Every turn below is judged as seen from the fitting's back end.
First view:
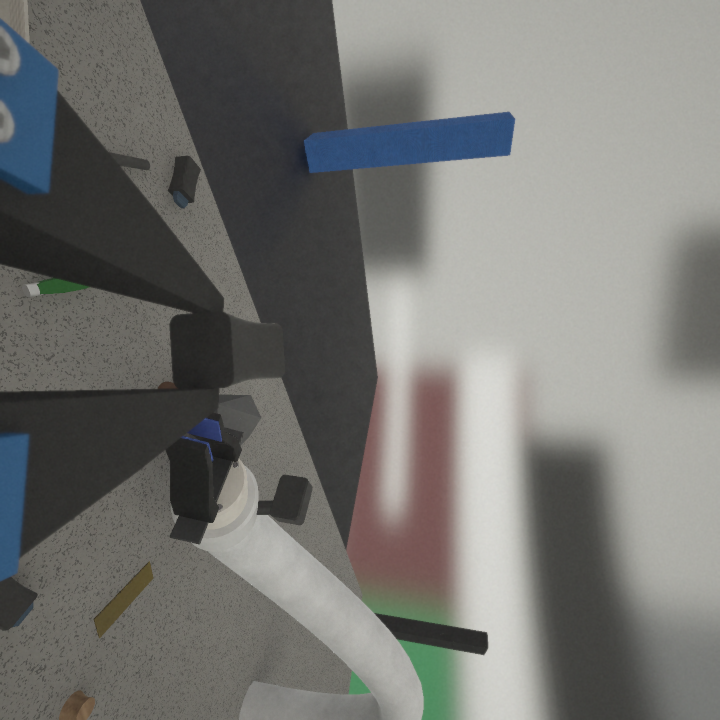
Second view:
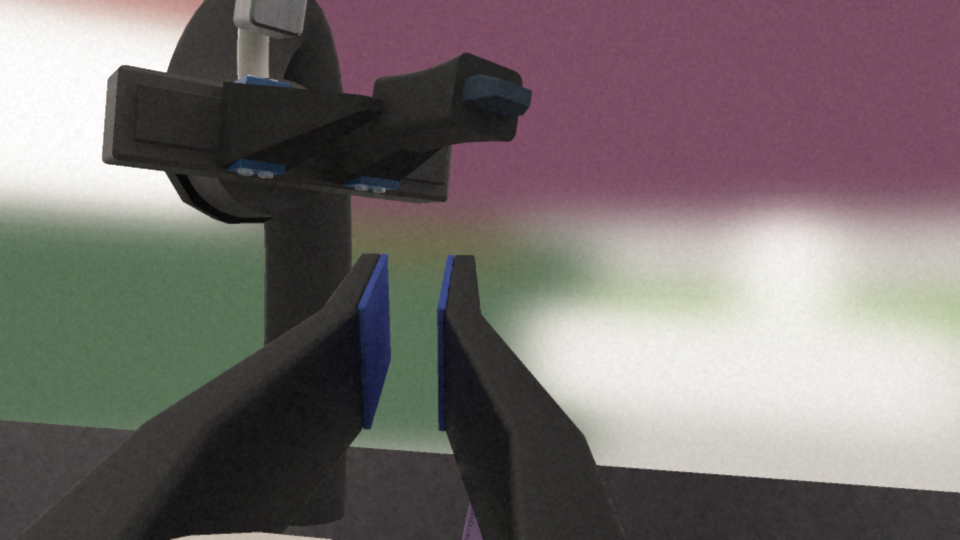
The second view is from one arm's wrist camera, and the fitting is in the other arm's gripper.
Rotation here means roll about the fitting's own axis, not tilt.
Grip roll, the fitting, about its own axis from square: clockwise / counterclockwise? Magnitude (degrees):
4 deg counterclockwise

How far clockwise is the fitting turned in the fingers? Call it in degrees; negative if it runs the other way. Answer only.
-4

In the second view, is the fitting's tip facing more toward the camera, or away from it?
Toward
